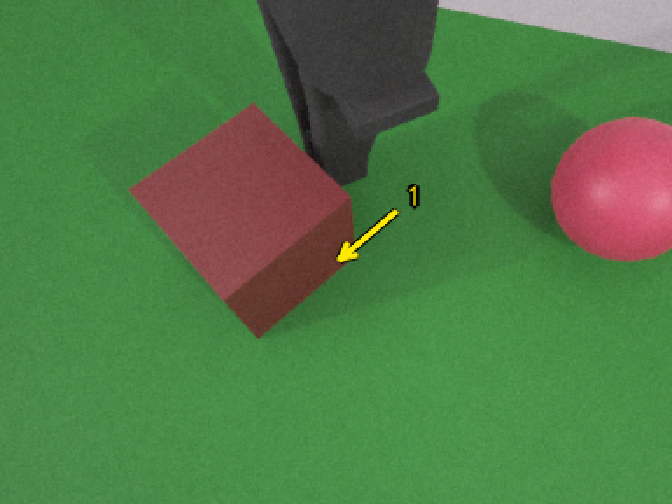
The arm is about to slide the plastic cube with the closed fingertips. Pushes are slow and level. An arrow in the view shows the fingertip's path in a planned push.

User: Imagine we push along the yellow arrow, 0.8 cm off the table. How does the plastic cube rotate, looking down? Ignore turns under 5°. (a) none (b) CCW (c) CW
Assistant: c
